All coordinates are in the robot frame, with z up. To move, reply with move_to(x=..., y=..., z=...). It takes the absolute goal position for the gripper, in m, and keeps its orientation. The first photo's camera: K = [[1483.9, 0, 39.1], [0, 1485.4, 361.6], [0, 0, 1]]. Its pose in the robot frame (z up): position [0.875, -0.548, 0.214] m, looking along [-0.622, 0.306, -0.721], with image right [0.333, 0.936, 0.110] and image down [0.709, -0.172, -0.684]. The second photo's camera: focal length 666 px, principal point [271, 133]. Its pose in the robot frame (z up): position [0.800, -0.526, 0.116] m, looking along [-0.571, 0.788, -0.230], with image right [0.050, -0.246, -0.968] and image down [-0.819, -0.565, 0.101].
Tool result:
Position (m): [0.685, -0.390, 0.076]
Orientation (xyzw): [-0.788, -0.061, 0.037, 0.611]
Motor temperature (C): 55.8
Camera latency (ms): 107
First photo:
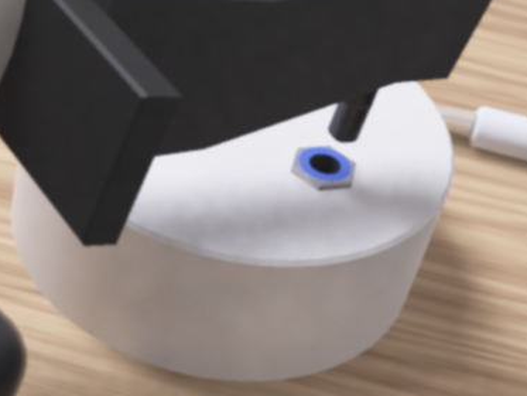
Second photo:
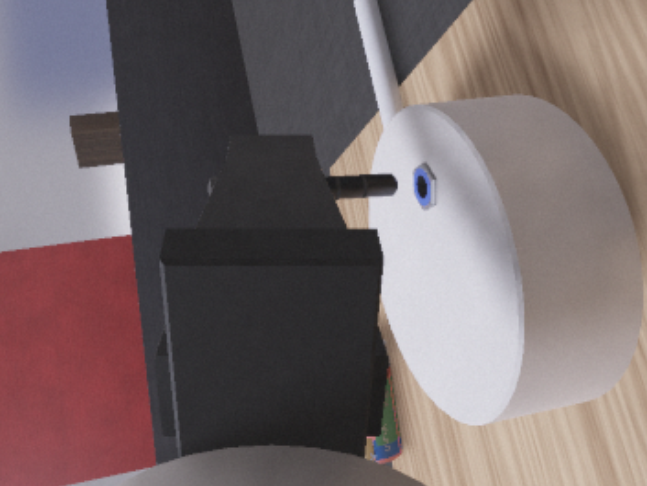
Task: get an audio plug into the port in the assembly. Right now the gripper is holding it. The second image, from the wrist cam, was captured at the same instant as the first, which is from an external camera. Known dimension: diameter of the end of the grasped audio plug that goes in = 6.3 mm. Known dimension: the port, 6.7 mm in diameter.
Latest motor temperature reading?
55.8 C

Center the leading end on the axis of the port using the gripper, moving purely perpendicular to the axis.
move_to(x=0.683, y=-0.390, z=0.076)
